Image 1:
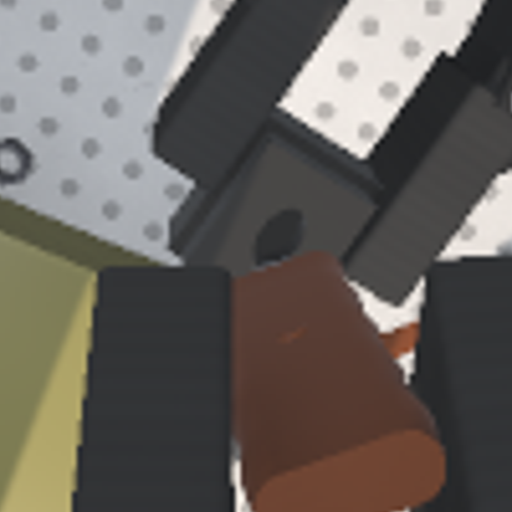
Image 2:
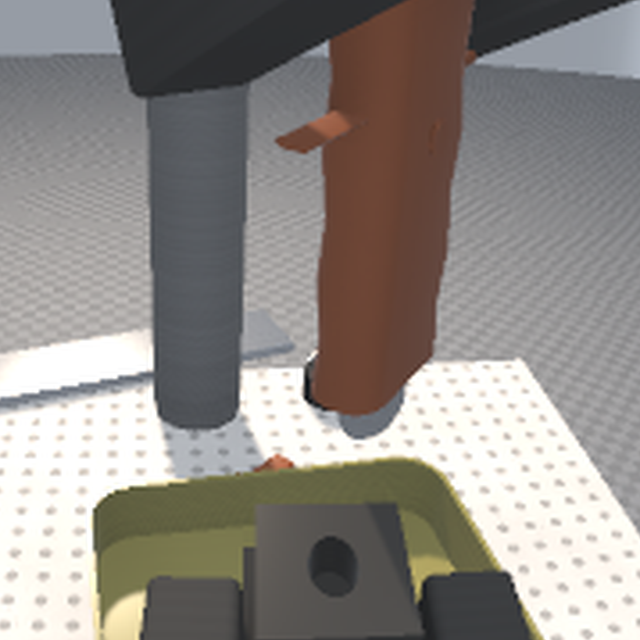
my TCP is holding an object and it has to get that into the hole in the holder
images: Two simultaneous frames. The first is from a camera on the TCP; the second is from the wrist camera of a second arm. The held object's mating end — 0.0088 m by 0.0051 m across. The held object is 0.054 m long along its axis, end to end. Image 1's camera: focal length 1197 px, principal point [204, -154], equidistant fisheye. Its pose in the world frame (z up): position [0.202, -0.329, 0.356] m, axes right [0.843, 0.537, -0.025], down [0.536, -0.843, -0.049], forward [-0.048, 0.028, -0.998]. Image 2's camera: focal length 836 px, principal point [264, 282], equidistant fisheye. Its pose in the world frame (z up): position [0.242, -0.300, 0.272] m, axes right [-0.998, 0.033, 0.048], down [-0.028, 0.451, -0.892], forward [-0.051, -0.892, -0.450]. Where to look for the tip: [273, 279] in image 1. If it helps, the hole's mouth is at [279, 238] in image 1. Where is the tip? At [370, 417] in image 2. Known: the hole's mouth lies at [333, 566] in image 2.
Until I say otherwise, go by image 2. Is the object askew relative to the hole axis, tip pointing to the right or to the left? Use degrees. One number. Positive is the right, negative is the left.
-1.0
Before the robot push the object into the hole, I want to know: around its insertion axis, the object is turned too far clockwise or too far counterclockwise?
Too far clockwise
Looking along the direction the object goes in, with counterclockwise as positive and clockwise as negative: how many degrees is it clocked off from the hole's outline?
-37.0°
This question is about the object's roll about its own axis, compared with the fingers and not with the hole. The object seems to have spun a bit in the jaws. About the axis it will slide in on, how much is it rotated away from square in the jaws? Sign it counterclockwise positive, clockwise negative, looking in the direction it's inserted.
18.6°
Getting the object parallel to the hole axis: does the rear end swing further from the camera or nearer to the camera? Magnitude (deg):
3.8° further
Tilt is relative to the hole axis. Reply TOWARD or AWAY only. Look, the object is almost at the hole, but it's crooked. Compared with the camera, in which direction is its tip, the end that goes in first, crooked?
AWAY
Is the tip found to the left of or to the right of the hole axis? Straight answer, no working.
right
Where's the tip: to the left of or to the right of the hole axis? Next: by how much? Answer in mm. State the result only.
2.4 mm right
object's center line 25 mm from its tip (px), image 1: [301, 354]
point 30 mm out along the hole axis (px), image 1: [300, 325]
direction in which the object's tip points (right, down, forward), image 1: [-0.04, 0.08, 1.00]
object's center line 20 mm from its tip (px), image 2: [389, 220]
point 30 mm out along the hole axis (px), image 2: [349, 317]
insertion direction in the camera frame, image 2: [0.00, 0.90, 0.45]
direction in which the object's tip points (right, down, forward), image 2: [-0.01, 0.86, 0.51]
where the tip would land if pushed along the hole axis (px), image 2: [356, 565]
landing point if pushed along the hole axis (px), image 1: [263, 228]
